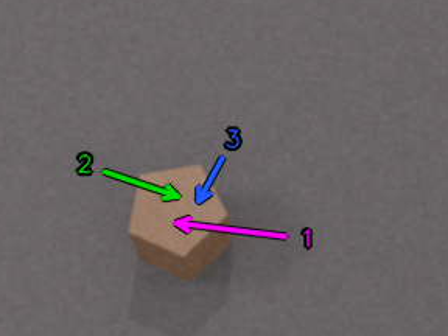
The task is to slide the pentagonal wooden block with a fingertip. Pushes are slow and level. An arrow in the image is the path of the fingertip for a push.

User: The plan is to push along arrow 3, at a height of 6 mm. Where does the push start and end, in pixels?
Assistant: From [222, 158] to [198, 201]

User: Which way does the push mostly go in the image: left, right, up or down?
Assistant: down

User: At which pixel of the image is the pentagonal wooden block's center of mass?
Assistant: [179, 222]

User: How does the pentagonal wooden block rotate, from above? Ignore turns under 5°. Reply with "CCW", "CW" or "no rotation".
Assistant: no rotation
